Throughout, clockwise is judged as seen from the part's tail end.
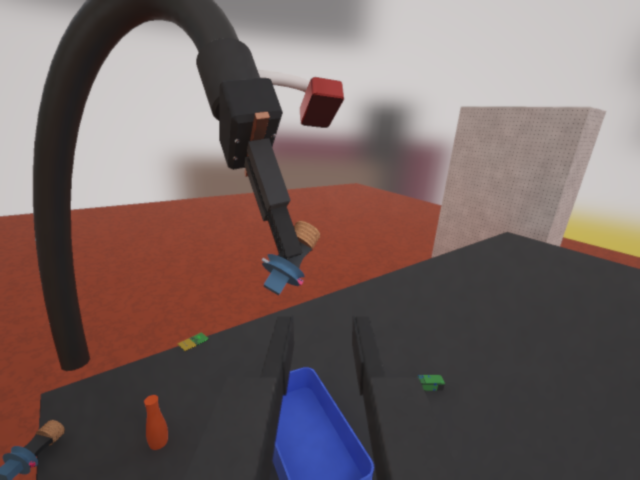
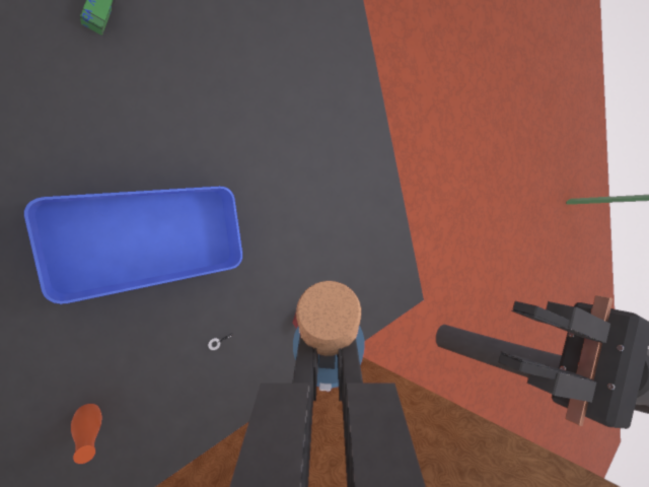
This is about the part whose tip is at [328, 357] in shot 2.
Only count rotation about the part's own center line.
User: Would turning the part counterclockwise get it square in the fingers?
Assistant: yes

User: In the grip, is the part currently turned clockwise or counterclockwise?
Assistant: clockwise
